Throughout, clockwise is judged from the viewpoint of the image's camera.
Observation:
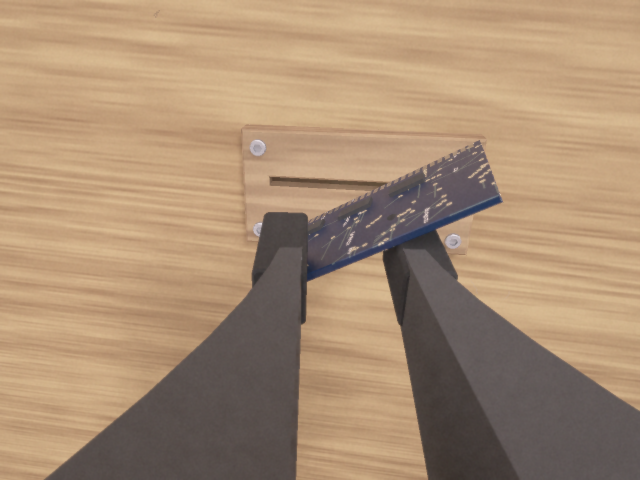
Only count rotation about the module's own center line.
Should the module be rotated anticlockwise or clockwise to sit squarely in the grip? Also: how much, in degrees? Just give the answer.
clockwise, 32°

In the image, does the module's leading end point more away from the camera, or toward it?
away

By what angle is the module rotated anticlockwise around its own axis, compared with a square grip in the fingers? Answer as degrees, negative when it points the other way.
+32
